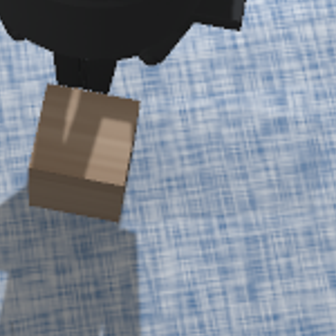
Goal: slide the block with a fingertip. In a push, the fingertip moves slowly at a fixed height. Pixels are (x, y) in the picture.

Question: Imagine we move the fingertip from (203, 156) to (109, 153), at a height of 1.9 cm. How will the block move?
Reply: It slides along with almost no turn.

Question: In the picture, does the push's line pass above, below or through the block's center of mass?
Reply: Through it

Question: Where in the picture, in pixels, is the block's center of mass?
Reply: (83, 154)

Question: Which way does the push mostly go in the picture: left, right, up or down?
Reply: left
